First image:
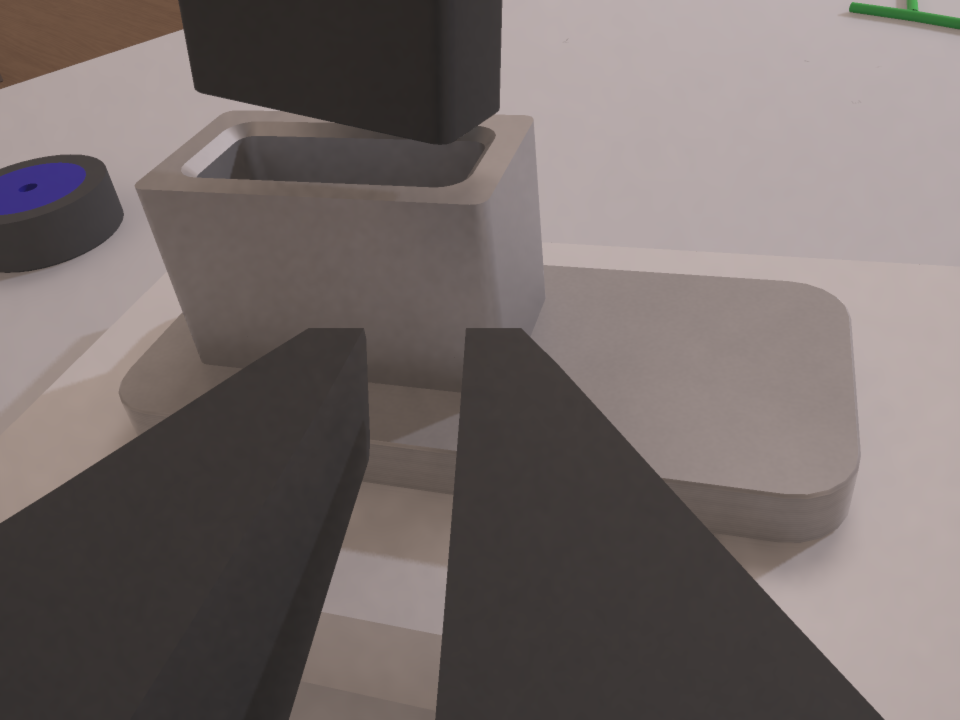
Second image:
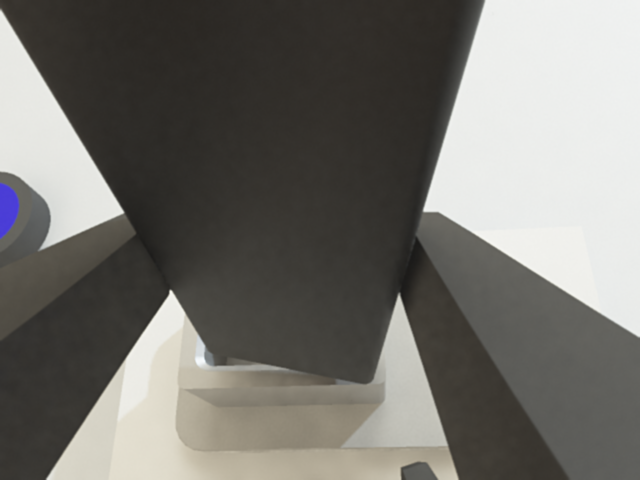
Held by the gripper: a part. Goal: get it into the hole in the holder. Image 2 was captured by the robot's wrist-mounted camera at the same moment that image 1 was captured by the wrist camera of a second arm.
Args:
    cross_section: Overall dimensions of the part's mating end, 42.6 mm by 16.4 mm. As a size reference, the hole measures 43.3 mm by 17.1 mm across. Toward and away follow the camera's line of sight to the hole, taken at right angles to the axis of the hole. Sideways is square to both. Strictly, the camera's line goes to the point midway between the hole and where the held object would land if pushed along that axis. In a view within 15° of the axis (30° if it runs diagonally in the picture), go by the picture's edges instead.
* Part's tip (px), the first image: (343, 99)
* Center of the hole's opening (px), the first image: (337, 151)
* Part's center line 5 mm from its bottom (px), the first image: (340, 63)
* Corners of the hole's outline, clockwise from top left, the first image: (185, 171), (239, 125), (488, 130), (455, 182)
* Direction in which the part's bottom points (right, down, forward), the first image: [-0.01, 0.81, 0.59]
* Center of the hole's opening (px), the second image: (281, 331)
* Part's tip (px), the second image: (294, 337)
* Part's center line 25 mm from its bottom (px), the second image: (288, 299)
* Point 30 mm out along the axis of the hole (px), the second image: (258, 295)
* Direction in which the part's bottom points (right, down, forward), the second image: [0.00, 0.49, 0.87]
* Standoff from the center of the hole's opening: 10 mm
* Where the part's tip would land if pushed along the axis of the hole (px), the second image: (299, 347)
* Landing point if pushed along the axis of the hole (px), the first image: (357, 165)
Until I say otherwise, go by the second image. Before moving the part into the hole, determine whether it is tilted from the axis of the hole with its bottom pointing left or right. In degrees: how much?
Left, 7 deg
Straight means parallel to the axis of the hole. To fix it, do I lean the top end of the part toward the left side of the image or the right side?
Left side
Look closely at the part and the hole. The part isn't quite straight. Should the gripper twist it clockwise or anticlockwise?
anticlockwise
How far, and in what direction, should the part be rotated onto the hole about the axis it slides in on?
12 degrees counterclockwise
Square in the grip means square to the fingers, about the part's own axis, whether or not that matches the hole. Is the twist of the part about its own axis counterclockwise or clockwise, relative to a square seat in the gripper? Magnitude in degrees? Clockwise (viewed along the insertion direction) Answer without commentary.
Clockwise, 11 deg
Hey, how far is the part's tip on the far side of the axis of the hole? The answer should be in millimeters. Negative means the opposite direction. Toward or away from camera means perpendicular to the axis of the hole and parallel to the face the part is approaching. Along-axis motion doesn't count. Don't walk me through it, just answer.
-7
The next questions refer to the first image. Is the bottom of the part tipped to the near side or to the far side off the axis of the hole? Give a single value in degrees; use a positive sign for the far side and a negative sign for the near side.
-1
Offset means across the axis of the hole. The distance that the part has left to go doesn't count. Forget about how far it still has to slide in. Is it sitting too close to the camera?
Yes
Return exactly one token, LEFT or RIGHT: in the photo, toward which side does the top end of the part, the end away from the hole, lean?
RIGHT
